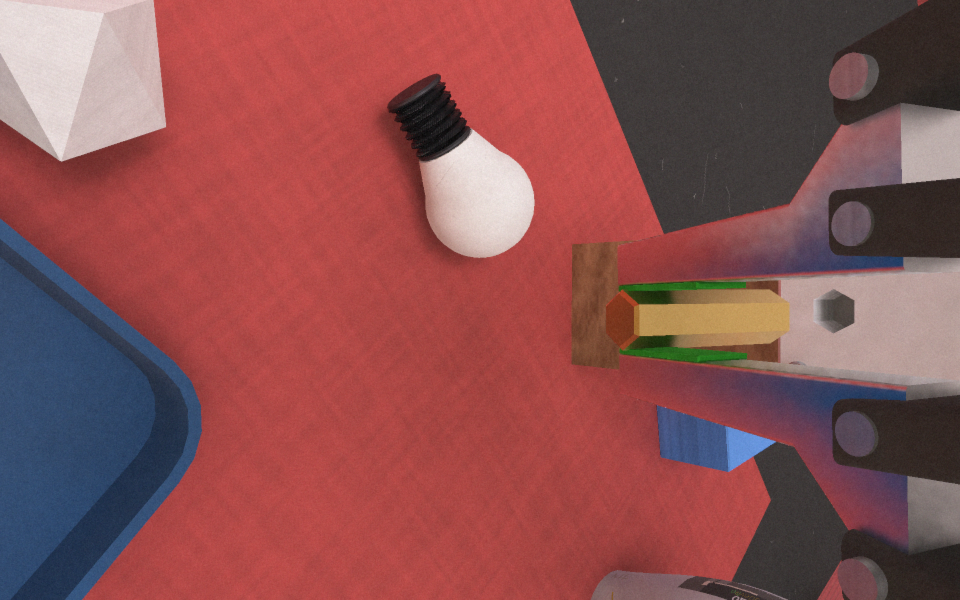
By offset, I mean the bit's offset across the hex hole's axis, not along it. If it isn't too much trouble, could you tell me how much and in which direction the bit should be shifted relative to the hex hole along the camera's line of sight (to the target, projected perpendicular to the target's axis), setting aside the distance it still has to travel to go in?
5 mm away from the camera
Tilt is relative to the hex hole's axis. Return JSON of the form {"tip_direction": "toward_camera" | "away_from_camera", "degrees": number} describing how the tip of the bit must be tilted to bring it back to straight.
{"tip_direction": "away_from_camera", "degrees": 16}
